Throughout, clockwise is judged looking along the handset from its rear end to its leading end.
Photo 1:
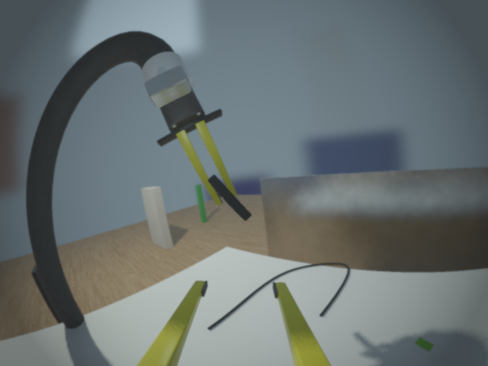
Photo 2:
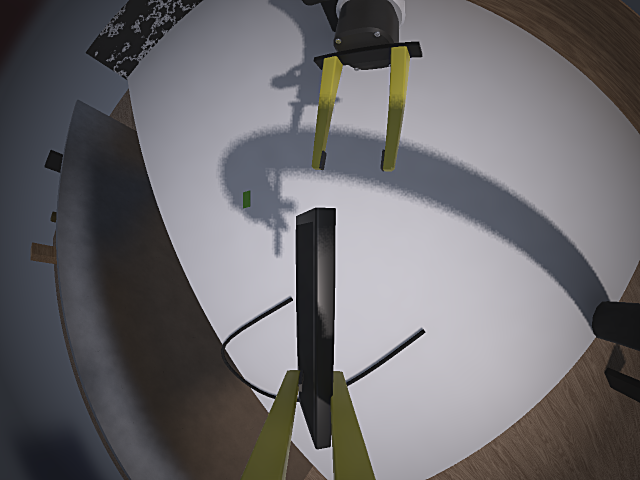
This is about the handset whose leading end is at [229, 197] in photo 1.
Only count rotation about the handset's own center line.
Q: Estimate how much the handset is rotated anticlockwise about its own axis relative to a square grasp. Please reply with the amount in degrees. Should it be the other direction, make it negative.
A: -15
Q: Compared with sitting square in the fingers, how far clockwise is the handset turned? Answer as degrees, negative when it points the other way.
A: 15
